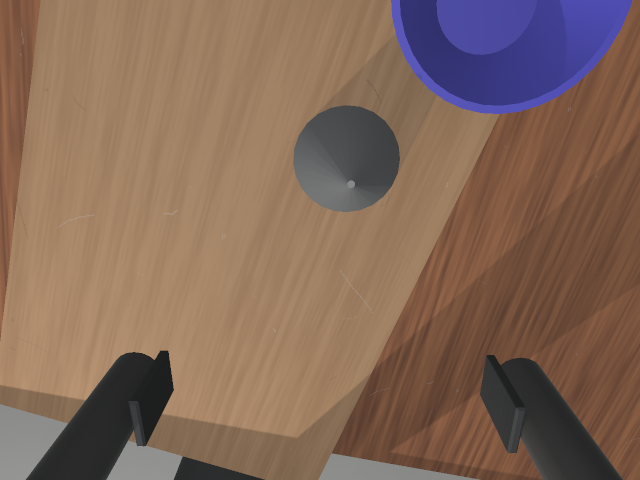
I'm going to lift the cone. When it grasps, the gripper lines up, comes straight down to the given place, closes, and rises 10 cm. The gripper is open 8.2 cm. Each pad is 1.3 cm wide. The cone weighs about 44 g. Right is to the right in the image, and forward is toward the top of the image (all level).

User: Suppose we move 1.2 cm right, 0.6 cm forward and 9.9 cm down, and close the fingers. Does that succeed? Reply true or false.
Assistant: false
